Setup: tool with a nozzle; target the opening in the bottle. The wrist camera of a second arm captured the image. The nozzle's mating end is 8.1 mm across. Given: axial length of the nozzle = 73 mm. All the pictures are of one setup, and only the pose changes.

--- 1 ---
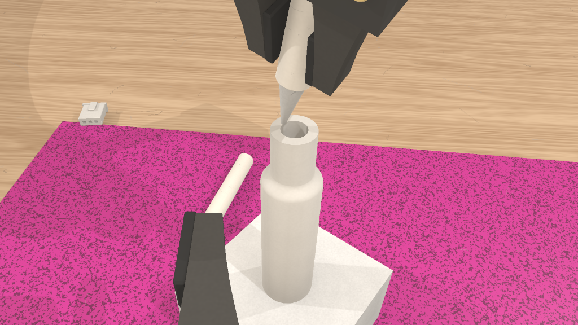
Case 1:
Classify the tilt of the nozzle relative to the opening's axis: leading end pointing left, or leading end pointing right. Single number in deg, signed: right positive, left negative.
-9

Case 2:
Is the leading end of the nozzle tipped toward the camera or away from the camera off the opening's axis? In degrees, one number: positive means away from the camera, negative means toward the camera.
6

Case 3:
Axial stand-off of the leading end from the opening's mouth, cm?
0.12 cm

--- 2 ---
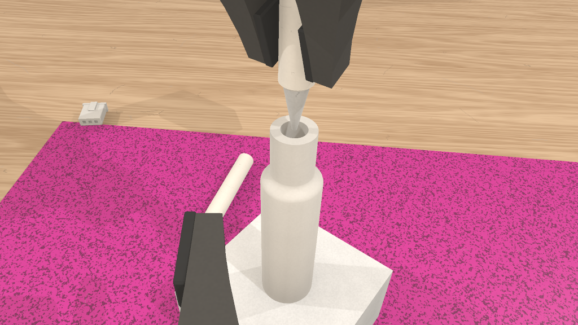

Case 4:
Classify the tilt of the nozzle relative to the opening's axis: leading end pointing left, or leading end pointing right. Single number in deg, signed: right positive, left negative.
0

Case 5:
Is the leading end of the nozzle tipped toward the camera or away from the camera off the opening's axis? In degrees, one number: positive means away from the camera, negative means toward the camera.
0

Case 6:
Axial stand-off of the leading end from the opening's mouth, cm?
0.01 cm

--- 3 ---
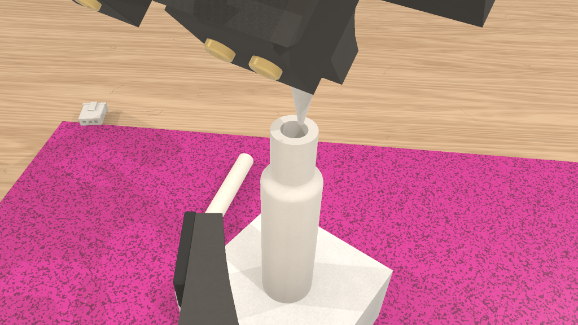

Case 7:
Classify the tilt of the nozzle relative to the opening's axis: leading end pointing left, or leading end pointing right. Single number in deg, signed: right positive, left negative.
0

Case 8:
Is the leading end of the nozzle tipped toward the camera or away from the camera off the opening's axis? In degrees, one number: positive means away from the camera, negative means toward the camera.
0

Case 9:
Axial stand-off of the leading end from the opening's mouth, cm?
0.53 cm

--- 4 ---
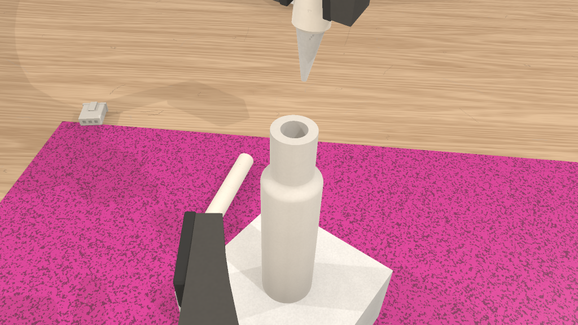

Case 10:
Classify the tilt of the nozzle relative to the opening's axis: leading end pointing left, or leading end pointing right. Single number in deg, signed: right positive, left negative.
-3

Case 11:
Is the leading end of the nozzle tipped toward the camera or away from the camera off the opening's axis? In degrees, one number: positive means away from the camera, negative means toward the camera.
-2

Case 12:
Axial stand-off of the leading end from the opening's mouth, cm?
1.51 cm

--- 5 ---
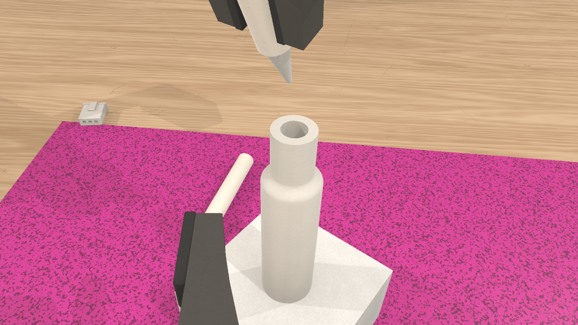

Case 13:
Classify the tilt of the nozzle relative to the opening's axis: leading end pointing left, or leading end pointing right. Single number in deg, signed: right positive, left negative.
14

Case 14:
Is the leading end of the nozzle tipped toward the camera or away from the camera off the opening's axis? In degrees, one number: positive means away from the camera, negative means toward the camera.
20

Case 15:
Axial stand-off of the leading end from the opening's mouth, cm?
1.20 cm

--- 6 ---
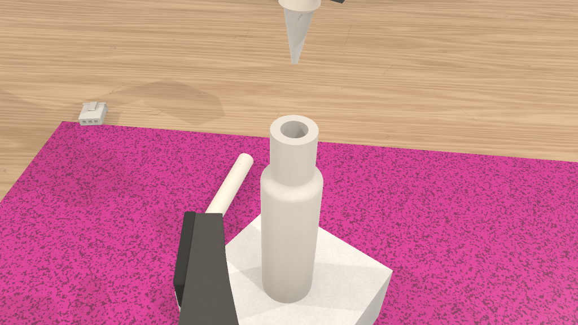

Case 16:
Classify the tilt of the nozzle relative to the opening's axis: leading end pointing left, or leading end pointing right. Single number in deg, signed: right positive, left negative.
-2

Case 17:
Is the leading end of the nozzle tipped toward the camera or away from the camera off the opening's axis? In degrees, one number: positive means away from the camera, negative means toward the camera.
1

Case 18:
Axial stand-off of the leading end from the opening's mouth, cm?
2.24 cm

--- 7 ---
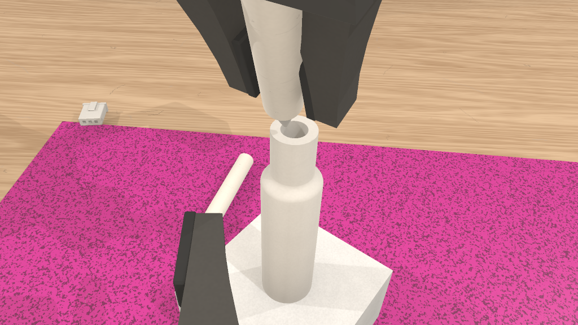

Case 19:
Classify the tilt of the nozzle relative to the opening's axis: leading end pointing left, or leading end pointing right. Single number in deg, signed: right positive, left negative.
2

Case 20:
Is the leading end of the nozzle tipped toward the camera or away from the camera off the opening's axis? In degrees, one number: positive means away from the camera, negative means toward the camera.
33

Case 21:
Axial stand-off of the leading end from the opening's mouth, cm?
0.51 cm

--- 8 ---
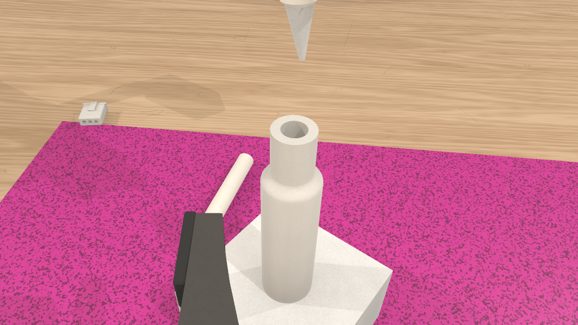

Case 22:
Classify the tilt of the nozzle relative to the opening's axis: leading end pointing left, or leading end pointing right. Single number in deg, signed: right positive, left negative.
5

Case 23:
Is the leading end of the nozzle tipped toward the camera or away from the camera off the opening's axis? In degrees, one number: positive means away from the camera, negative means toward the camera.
-4

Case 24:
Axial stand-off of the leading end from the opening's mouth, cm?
2.13 cm
